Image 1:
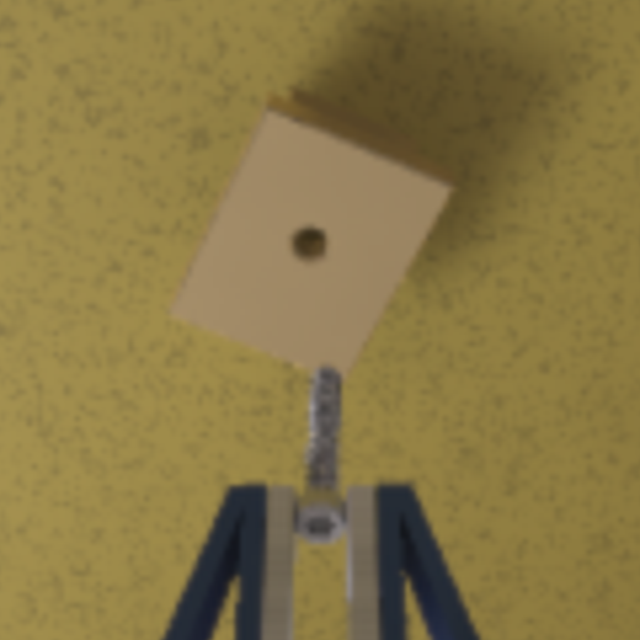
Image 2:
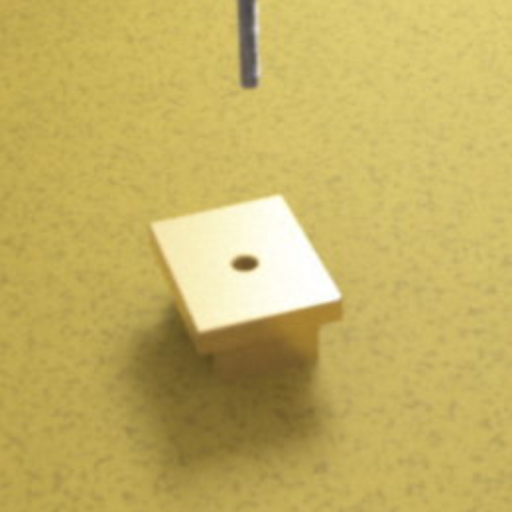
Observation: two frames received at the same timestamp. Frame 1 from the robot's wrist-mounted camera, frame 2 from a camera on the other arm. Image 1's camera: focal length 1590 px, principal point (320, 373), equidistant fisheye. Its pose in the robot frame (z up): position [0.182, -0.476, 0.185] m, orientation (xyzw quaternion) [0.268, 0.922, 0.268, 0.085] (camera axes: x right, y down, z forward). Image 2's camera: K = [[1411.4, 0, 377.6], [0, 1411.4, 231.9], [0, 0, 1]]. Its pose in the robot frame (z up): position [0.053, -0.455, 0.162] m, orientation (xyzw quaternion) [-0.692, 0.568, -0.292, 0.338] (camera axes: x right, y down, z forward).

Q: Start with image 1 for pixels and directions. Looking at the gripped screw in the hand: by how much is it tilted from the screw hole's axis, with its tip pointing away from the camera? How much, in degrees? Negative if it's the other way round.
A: -1

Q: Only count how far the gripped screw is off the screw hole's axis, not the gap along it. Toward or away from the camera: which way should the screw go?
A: Away from the camera

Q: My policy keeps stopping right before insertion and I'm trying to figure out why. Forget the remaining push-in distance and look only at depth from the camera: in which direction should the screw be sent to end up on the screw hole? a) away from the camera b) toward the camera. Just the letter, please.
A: a
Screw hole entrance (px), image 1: (310, 244)
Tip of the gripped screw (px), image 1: (326, 377)
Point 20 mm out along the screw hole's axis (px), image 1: (307, 330)
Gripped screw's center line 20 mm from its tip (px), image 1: (321, 502)
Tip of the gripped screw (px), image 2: (249, 85)
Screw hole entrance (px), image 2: (245, 263)
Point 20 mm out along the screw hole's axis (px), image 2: (240, 164)
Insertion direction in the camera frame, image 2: [-0.02, 0.80, 0.60]
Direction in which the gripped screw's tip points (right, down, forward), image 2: [-0.02, 0.81, 0.58]
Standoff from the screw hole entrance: 38 mm
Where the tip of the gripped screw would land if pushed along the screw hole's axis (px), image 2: (257, 283)
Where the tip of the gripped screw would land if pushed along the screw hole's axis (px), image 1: (329, 204)
